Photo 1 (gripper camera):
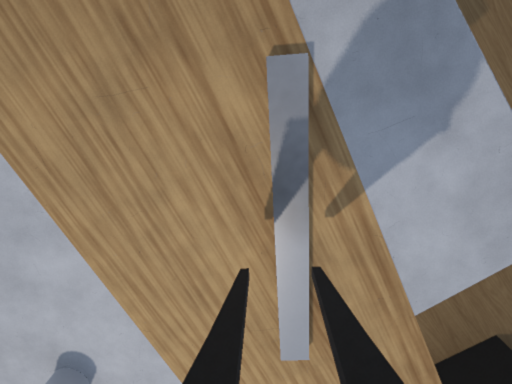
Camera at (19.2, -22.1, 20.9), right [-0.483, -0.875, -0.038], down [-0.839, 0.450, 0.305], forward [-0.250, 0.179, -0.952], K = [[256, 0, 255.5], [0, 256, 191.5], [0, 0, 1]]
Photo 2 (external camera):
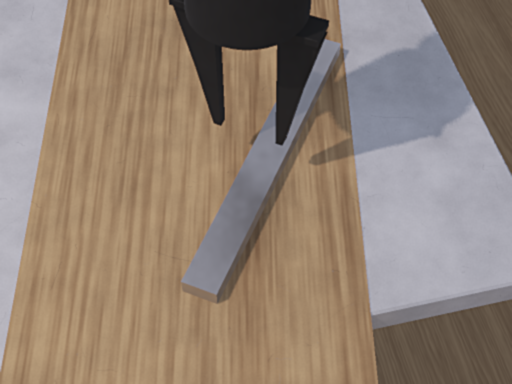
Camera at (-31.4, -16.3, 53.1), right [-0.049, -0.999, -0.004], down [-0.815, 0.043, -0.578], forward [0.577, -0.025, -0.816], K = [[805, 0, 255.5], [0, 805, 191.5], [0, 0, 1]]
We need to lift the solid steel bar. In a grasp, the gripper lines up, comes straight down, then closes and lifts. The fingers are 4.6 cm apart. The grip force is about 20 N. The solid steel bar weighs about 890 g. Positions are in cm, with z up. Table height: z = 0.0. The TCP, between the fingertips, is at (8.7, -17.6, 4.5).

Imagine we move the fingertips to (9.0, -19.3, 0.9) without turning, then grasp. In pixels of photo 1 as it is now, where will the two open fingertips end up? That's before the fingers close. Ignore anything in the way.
(267, 235) and (320, 234)

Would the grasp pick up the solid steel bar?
Yes

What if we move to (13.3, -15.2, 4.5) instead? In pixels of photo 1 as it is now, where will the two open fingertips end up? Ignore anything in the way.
(188, 236) and (252, 234)

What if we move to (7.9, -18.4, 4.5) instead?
(263, 275) and (325, 274)
